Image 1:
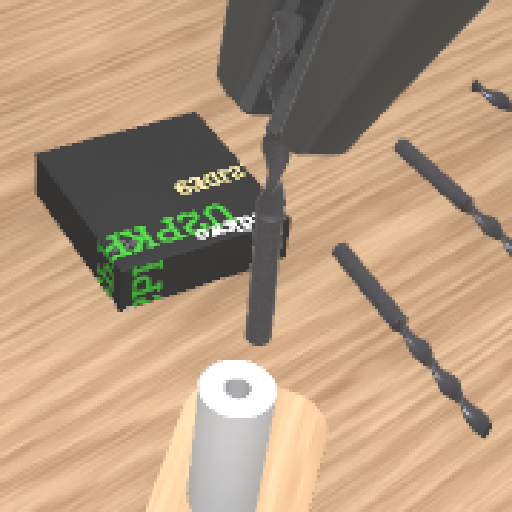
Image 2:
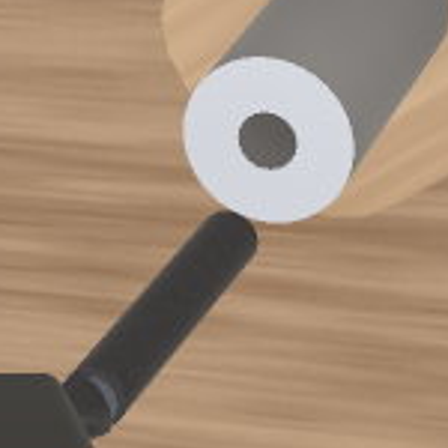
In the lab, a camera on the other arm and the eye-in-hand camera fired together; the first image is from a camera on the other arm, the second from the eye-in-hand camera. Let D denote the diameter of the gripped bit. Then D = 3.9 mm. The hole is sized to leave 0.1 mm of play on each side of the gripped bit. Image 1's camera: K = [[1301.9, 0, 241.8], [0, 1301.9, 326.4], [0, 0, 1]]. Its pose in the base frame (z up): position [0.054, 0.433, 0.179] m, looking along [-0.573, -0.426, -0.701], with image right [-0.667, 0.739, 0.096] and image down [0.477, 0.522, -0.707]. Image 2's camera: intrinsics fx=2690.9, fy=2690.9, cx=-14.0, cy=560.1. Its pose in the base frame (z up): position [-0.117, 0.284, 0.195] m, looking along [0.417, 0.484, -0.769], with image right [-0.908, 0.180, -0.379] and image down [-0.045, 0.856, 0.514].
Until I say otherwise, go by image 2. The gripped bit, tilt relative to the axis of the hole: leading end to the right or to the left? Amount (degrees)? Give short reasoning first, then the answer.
Leading end at x=231, y=236
20 mm back along its center line: x=119, y=368
If it were straight, that would be at x=127, y=377
The difference has a component of 8.6 px to the left
At about 16.14 px/mm, that's 8.6 / 16.14 = 0.5 mm
Its back end leans asin(0.5 / 20) = 1° that way, so its leading end points to the right
So: right, 1°

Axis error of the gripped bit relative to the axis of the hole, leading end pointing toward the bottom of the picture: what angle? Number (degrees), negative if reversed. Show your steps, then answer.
Leading end at x=231, y=236
20 mm back along its center line: x=119, y=368
If it were straight, that would be at x=127, y=377
The difference has a component of 7.5 px toward the top of the picture
At about 14.63 px/mm, that's 7.5 / 14.63 = 0.5 mm
Its back end leans asin(0.5 / 20) = 1° that way, so its leading end points toward the bottom of the picture
So: 1

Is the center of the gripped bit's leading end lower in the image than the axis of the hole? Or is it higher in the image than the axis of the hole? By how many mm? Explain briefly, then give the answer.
Leading end at x=231, y=236, hole at x=267, y=141
Gap along the axis ≈ 11.6 mm
Pushed straight in, it lands at x=283, y=164
Its miss has a component of 20.6 px toward the bottom of the picture
Scale that way ≈ 13.4 px/mm
Offset = 20.6 / 13.4 = 1.5 mm
So: lower, 1.5 mm

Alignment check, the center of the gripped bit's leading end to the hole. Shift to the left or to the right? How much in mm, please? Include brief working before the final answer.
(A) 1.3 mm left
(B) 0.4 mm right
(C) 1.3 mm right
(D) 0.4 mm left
Leading end at x=231, y=236, hole at x=267, y=141
Gap along the axis ≈ 11.6 mm
Pushed straight in, it lands at x=283, y=164
Its miss has a component of 17.8 px to the right
Scale that way ≈ 14.21 px/mm
Offset = 17.8 / 14.21 = 1.3 mm
So: A

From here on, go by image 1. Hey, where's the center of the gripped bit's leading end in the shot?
x=257, y=338

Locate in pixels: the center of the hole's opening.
x=237, y=388

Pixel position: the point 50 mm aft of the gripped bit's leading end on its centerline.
x=285, y=46

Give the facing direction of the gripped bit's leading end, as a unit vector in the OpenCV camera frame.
[-0.06, 0.71, 0.70]

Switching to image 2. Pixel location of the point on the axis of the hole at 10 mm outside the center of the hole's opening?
x=221, y=201

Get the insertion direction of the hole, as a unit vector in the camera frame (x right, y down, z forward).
[0.38, -0.51, 0.77]

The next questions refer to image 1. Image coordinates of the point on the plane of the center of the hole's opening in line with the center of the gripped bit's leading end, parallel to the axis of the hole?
x=250, y=391
